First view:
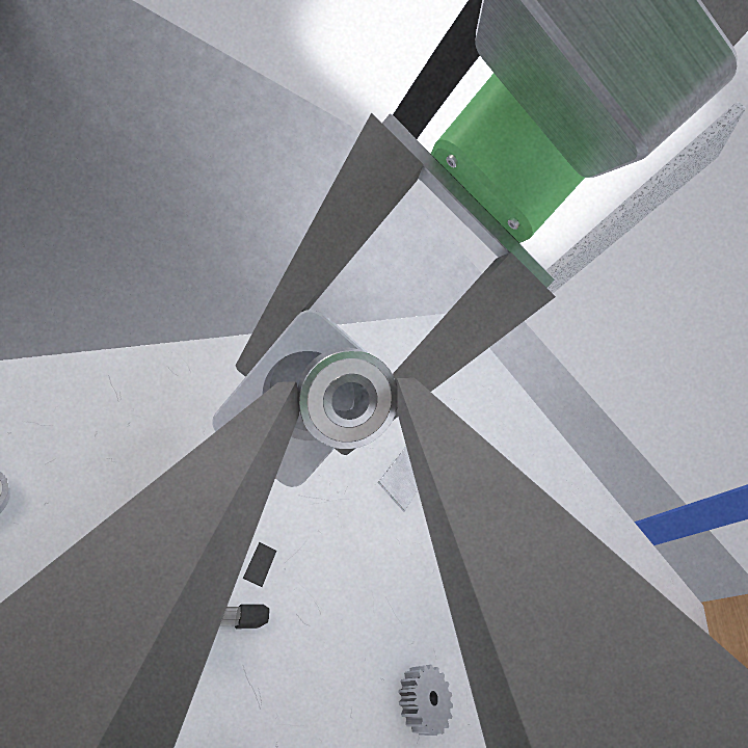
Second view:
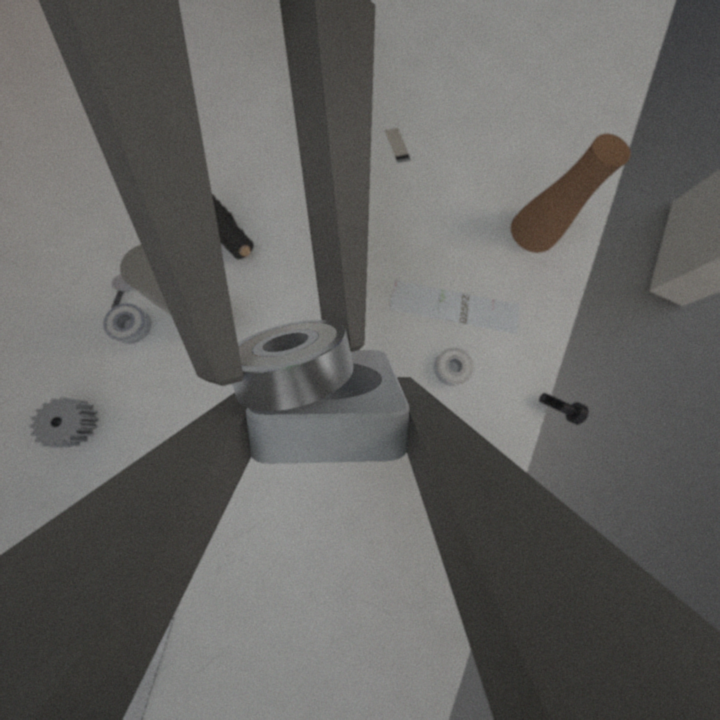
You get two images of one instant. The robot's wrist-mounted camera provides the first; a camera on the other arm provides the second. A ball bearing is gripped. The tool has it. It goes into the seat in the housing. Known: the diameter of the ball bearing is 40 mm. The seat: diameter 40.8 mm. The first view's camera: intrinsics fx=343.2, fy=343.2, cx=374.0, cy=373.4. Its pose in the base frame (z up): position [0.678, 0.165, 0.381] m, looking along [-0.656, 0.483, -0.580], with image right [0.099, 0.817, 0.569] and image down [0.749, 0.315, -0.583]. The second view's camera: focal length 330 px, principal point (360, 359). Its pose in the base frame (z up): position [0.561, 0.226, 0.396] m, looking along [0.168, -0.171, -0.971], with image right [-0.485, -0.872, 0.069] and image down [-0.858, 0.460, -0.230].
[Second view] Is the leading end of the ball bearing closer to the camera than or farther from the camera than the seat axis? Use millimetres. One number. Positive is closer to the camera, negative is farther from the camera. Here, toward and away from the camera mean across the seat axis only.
11.2
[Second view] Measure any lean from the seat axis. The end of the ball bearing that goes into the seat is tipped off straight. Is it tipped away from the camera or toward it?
away
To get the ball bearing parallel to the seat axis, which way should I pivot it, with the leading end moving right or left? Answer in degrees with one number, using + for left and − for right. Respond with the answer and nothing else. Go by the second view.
11
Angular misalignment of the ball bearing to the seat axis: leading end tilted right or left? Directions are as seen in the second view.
right
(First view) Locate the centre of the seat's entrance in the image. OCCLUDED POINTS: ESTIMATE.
(308, 396)
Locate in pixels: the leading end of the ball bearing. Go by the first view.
(344, 393)
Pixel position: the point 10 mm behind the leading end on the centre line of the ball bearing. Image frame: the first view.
(349, 399)
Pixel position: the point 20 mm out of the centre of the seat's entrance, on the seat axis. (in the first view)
(301, 408)
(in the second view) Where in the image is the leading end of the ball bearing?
(295, 376)
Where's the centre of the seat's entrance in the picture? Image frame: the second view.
(329, 377)
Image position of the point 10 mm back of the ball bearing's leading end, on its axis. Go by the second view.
(288, 350)
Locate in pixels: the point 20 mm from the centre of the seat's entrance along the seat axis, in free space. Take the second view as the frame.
(327, 326)
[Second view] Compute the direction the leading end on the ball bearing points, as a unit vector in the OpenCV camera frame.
[0.17, 0.89, 0.43]
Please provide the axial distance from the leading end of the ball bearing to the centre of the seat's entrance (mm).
5.2 mm
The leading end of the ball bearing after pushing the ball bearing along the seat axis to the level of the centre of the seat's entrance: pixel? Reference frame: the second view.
(296, 390)
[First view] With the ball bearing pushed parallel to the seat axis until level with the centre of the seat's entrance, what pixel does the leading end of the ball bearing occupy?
(345, 391)
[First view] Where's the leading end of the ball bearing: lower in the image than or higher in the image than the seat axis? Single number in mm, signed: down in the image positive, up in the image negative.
-2.3
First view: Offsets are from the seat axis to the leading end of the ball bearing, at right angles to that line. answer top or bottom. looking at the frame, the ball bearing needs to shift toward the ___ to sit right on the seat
bottom
